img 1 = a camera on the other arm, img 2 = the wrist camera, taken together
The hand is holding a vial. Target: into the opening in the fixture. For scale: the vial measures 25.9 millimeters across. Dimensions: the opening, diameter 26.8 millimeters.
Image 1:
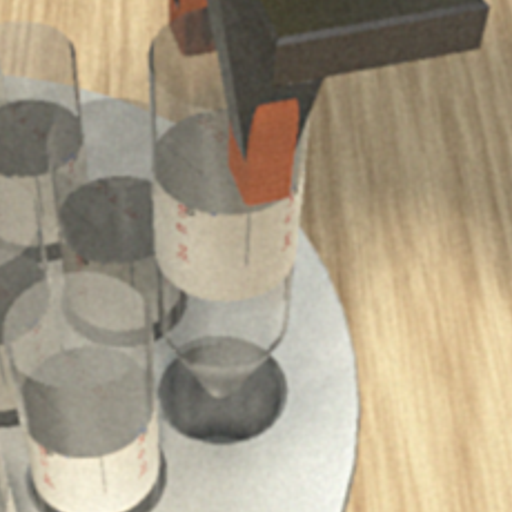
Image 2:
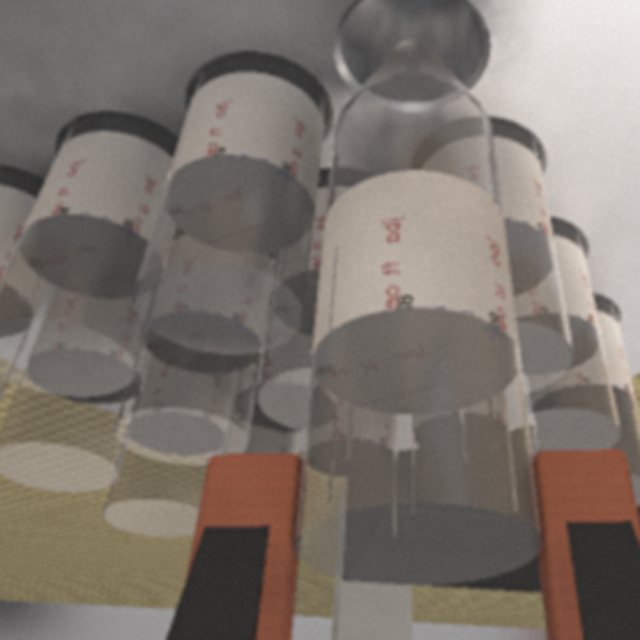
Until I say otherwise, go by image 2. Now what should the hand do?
It's lined up and straight, so guide it straight in.
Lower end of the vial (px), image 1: (220,385)
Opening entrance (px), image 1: (219,388)
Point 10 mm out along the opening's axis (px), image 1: (220,360)
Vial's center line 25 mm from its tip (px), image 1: (223,310)
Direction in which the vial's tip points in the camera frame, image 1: [0.04, 0.59, 0.81]
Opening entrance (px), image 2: (412,51)
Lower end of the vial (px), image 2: (412,54)
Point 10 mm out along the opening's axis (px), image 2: (412,85)
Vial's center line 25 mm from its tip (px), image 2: (413,147)
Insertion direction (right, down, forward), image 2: [-0.01, -0.73, 0.68]
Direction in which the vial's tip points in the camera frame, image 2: [-0.01, -0.73, 0.68]
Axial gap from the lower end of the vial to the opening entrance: 1 mm
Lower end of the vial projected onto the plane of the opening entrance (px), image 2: (412,50)
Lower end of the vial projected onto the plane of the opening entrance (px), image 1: (220,388)
